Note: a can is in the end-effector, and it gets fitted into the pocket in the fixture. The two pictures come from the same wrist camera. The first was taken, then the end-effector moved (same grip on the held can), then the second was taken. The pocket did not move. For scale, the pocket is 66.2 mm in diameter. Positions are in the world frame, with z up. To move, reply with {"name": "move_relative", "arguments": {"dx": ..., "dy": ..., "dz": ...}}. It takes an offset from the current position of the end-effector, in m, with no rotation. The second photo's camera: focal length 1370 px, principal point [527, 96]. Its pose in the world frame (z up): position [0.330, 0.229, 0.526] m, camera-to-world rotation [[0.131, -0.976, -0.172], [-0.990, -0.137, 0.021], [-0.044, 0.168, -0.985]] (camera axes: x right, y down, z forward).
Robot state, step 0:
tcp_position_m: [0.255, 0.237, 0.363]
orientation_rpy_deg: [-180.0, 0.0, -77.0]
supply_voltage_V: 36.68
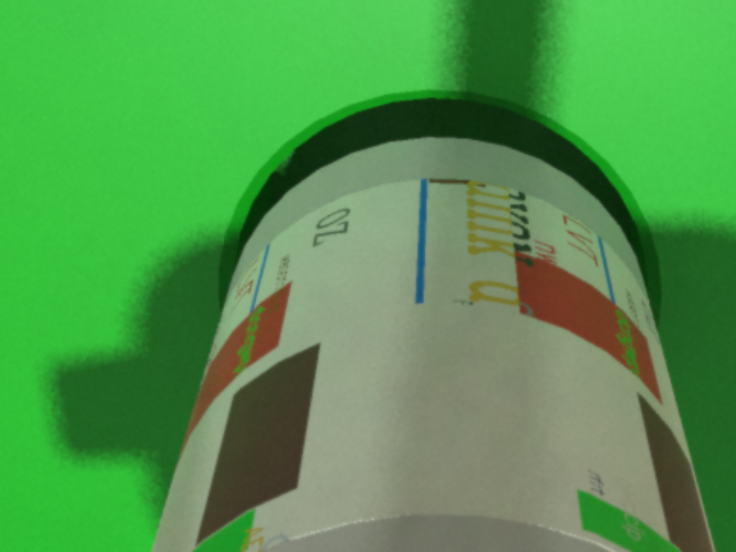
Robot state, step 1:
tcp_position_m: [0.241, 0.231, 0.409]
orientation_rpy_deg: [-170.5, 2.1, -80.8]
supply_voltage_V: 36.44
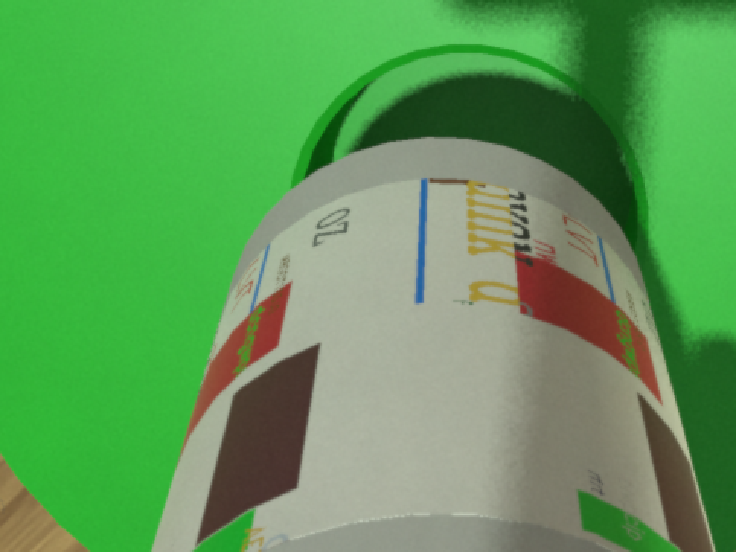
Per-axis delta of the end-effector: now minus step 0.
[-0.014, -0.006, 0.046]
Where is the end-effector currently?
[0.241, 0.231, 0.409]
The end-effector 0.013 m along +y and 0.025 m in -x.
{"name": "move_relative", "arguments": {"dx": -0.025, "dy": 0.013, "dz": 0.000}}
